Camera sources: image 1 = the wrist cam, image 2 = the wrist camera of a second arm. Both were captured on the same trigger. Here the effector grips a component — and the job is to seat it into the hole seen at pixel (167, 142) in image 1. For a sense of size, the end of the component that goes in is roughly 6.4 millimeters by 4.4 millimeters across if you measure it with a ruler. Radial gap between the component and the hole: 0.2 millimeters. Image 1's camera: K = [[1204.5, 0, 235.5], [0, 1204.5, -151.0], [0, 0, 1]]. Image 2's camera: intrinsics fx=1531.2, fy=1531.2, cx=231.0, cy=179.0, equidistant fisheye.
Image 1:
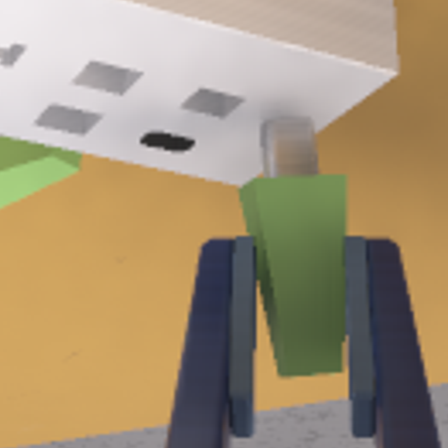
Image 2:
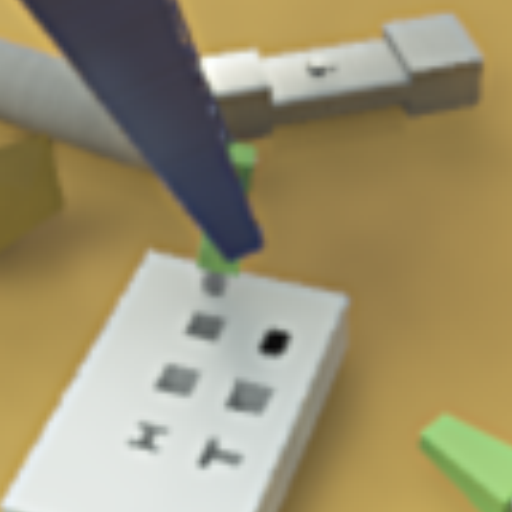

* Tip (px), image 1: x=286, y=122
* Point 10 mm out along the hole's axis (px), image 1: x=163, y=218
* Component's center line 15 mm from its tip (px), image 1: x=298, y=251
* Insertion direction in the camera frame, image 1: [0.02, -0.79, 0.61]
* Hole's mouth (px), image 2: x=275, y=343
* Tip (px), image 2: x=213, y=286
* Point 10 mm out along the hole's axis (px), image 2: x=274, y=301
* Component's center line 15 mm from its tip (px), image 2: x=228, y=217
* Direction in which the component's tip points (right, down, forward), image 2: [-0.18, 0.83, 0.52]
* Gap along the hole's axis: 1.2 mm
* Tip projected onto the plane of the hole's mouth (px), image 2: x=213, y=290
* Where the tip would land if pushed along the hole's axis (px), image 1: x=286, y=113
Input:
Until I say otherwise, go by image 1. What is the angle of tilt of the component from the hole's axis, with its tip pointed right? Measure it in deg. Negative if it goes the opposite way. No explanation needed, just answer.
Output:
-6
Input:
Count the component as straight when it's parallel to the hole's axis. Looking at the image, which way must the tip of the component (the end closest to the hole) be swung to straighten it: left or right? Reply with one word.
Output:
right
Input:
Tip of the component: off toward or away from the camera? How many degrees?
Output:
Toward, 13°
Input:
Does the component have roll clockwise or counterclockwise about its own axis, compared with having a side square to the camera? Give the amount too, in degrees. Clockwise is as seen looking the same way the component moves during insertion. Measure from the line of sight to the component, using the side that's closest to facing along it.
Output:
Hard to tell from this view: somewhere between 32 degrees clockwise and 1 degree clockwise. A closer look or another angle would help.
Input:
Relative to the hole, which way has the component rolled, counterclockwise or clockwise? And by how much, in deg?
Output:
Unclear from this view: probably between 8 degrees clockwise and 23 degrees counterclockwise. A closer look or another angle would help.
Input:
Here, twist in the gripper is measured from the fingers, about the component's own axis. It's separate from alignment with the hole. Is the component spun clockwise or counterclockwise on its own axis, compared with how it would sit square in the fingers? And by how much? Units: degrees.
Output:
Hard to tell from this view: probably between 25 degrees clockwise and 5 degrees counterclockwise. A closer look or another angle would help.
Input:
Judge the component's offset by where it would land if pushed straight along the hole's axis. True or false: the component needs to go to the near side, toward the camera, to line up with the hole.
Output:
False
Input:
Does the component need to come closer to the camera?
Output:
No.
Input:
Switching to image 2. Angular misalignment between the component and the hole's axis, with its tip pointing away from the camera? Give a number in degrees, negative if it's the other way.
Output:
-7
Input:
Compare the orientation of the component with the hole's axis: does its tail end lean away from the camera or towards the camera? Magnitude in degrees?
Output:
7 degrees away
